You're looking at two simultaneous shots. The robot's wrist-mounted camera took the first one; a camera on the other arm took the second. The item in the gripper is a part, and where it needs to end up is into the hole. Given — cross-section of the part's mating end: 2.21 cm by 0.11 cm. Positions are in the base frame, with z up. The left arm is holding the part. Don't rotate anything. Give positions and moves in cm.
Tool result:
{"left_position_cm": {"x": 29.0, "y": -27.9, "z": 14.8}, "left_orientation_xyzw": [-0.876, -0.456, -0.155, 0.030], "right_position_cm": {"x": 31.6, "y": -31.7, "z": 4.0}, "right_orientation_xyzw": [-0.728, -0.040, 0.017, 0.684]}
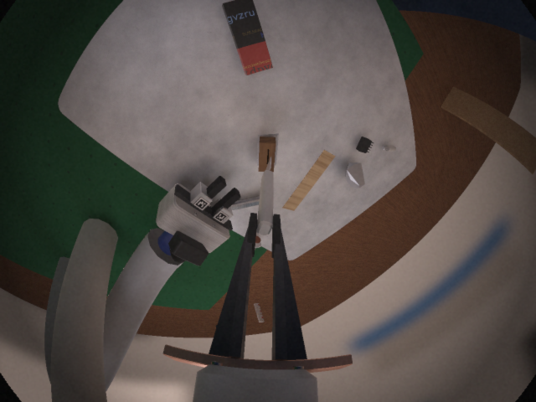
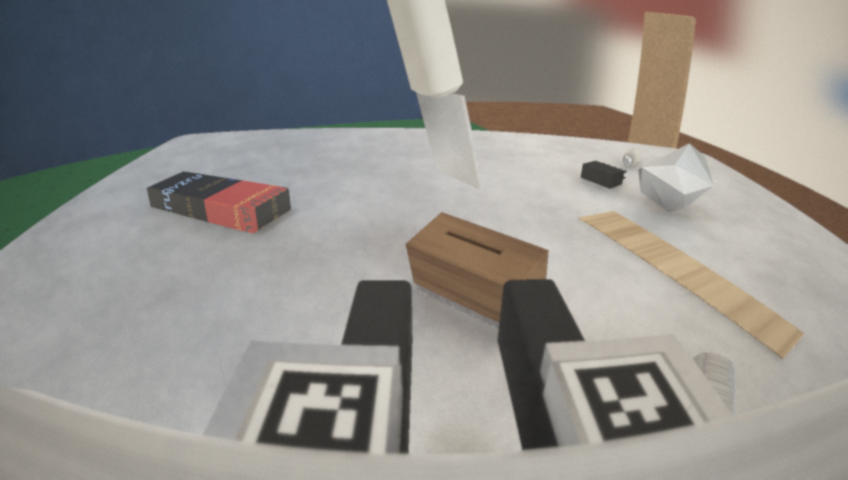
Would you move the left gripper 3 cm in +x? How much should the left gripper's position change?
{"x": 3.0, "y": 0.0, "z": 0.0}
